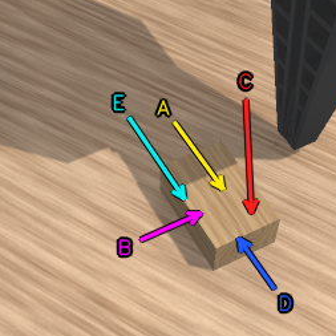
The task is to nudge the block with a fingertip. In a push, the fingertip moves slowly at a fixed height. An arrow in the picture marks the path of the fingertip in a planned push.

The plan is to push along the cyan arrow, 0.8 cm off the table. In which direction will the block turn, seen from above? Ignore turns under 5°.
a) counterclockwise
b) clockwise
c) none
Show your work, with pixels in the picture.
The push goes from (129, 118) to (183, 198).
In the picture, it goes mostly down.
The center of mass is at (217, 203).
The push's line passes left of the center of mass.
Pushing down, left of the center of mass, turns it counterclockwise.
Answer: a
